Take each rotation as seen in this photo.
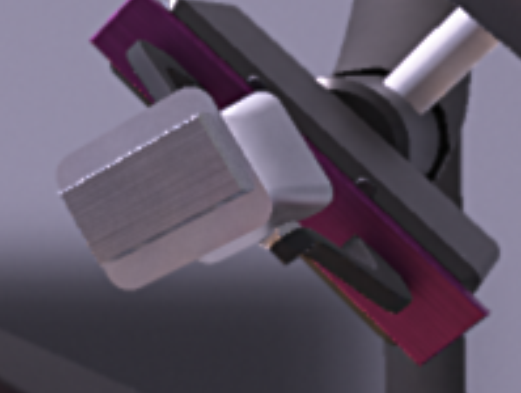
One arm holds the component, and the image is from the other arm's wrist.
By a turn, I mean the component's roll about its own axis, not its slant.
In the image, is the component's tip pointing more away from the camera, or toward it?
Toward

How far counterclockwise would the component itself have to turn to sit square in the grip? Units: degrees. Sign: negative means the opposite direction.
+14.5
